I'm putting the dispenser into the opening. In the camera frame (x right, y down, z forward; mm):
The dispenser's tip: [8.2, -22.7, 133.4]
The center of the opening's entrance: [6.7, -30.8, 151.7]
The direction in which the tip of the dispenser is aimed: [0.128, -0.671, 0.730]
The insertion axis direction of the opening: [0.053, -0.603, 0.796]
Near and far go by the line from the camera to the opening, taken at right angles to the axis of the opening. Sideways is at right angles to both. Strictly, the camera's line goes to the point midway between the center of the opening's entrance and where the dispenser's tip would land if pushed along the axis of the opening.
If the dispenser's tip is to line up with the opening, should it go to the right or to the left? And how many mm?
3 mm left
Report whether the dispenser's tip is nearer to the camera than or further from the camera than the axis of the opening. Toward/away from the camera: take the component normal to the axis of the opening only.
Nearer
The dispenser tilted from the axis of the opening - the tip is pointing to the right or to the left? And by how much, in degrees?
4° right
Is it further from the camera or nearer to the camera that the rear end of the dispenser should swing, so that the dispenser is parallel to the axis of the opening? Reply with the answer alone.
Nearer
